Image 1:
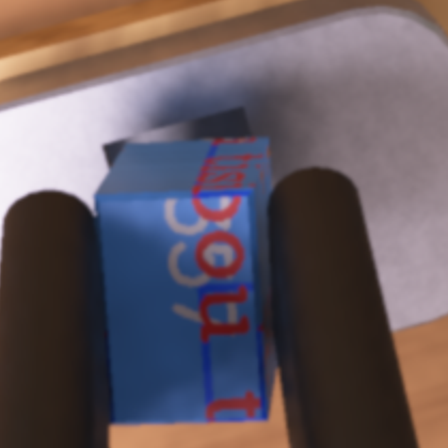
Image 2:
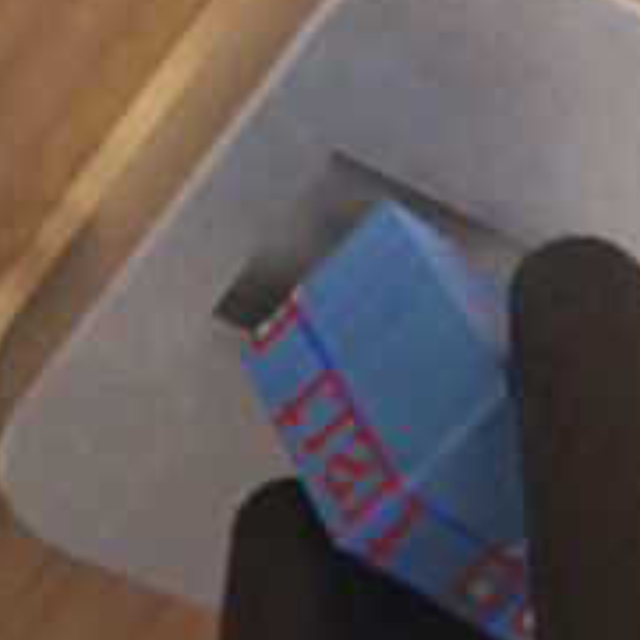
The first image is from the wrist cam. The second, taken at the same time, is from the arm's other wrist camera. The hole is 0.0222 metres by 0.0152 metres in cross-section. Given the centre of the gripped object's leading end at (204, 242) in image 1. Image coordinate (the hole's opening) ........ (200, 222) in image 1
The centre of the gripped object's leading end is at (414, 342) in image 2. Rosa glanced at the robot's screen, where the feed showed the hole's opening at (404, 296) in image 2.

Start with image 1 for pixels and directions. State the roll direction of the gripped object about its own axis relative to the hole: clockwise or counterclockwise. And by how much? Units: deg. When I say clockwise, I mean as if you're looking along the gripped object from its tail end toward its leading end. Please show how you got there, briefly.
Across its leading end, its midline runs from (140, 244) to (269, 239)
Matched to the hole, that would run from (142, 256) to (267, 227)
So it's rolled about 11° clockwise
Final answer: Clockwise, 11°
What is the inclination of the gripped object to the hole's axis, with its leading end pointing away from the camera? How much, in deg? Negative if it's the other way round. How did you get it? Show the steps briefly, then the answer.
Leading end at (204, 242)
20 mm back along its center line: (182, 306)
If it were straight, that would be at (214, 327)
The difference has a component of 23.3 px towards the camera
At about 10.38 px/mm, that's 23.3 / 10.38 = 2.2 mm
Its tail end leans asin(2.2 / 20) = 6° that way, so its leading end points away from the camera
Final answer: +6
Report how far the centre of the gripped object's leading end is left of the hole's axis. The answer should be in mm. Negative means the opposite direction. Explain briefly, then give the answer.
Leading end at (204, 242), hole at (200, 222)
Gap along the axis ≈ 5.0 mm
Pushed straight in, it lands at (202, 223)
Its miss has a component of 2.5 px right
Scale that way ≈ 9.6 px/mm
Offset = 2.5 / 9.6 = 0.3 mm
Final answer: -0.3
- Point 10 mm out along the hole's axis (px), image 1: (204, 260)
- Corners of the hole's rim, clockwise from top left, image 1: (100, 144), (243, 105), (296, 299), (157, 336)
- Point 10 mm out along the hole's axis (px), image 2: (432, 386)
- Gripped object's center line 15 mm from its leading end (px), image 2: (498, 478)
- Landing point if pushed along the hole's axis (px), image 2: (400, 298)
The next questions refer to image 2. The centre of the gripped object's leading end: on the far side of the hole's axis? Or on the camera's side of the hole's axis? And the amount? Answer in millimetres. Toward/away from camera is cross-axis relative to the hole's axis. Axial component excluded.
0.0 mm
